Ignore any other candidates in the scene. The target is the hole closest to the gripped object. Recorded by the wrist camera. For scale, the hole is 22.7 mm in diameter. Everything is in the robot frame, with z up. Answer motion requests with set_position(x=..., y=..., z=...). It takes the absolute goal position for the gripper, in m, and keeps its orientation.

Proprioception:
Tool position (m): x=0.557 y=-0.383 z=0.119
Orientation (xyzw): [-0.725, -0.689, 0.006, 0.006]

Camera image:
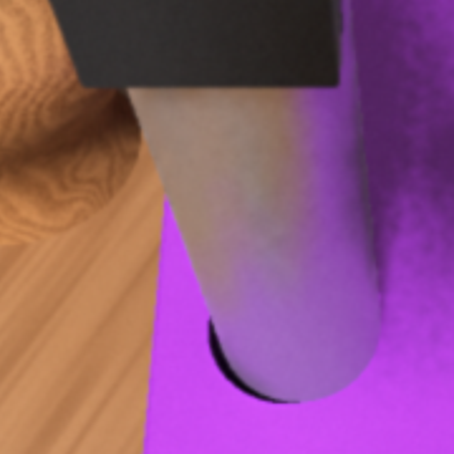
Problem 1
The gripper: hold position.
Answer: set_position(x=0.557, y=-0.383, z=0.119)
